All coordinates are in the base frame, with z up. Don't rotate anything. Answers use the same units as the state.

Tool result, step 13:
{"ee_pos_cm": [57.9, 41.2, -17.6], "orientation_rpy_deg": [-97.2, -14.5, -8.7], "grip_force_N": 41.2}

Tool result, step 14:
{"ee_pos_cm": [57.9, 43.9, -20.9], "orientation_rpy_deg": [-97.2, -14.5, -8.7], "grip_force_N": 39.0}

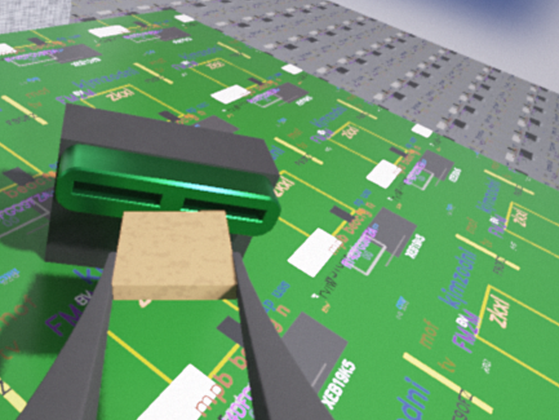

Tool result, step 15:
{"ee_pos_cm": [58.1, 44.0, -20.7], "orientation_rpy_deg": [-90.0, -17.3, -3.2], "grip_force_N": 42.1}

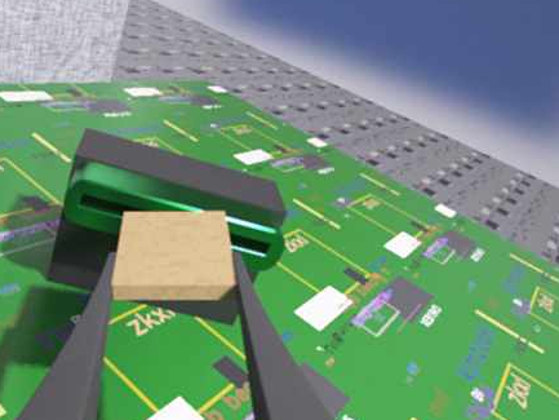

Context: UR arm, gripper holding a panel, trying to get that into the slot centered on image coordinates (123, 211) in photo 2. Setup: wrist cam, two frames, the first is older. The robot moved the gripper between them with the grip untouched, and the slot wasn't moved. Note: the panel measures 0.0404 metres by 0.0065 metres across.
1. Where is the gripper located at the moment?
[58.1, 44.0, -20.7]

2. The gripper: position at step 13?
[57.9, 41.2, -17.6]
